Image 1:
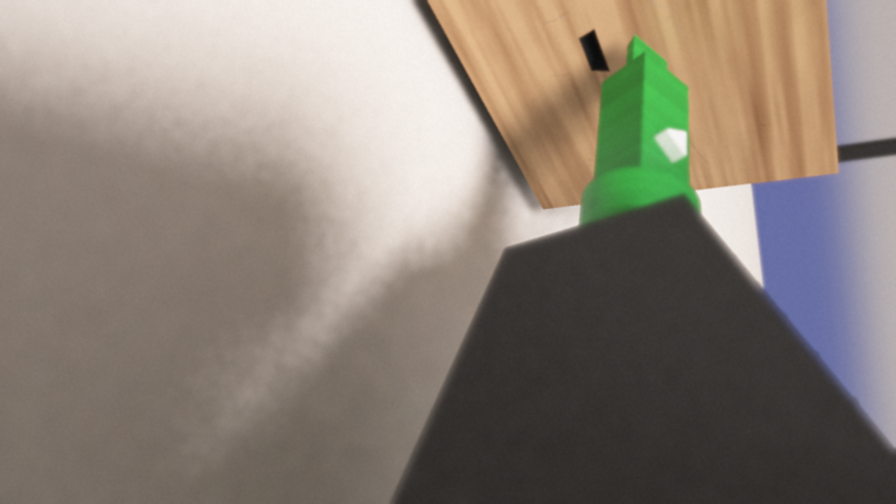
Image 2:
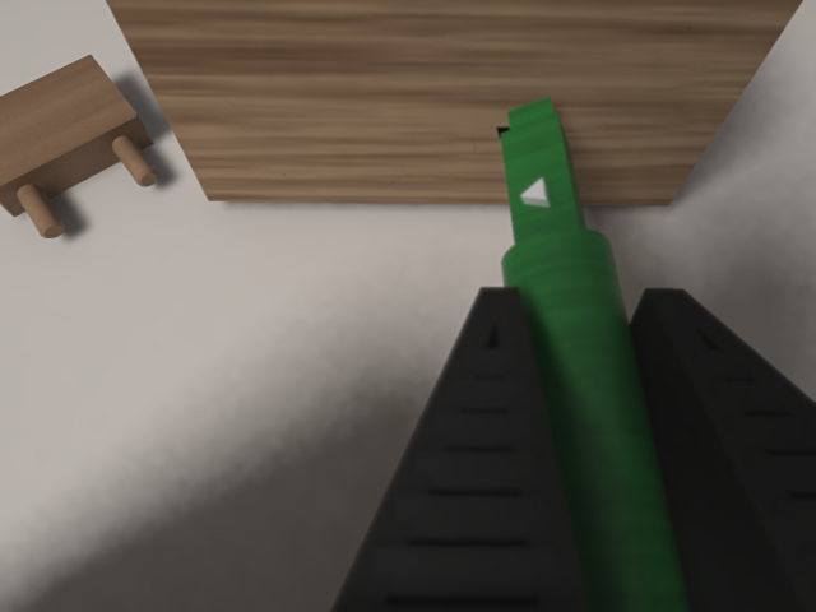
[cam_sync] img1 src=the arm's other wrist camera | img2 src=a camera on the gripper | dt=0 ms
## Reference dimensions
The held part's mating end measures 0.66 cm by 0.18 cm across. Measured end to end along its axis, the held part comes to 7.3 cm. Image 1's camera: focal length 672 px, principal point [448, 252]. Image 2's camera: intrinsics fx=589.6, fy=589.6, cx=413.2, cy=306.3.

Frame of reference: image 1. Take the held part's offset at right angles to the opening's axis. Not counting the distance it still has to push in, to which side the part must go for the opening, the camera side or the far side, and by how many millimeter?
To the far side, 2 mm.
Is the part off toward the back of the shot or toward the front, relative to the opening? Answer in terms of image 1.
Toward the front
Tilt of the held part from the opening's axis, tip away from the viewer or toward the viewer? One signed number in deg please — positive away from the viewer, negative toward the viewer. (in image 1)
-1
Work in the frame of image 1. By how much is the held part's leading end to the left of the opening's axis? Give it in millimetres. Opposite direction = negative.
-7
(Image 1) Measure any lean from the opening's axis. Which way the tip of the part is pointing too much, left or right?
It points too much to the left.
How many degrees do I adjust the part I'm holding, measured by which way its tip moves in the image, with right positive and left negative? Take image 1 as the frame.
3°
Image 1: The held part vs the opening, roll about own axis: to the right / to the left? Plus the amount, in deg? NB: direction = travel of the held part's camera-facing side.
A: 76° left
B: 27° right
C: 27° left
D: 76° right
C
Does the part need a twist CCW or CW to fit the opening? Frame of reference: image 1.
It needs a 27° twist CW.
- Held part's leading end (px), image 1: [646, 51]
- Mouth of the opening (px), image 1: [593, 52]
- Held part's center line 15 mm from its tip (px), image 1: [643, 131]
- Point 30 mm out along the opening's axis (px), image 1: [565, 215]
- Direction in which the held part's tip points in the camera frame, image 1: [0.18, -0.82, 0.54]
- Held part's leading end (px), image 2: [530, 107]
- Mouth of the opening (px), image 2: [518, 132]
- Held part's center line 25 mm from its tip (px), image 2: [553, 245]
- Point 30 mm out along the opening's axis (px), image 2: [533, 295]
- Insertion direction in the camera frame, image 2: [0.01, -0.90, 0.44]
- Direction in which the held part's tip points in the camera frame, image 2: [-0.03, -0.88, 0.47]
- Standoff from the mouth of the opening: 2 mm
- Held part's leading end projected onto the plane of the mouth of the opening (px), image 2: [529, 98]
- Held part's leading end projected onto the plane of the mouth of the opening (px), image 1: [646, 42]
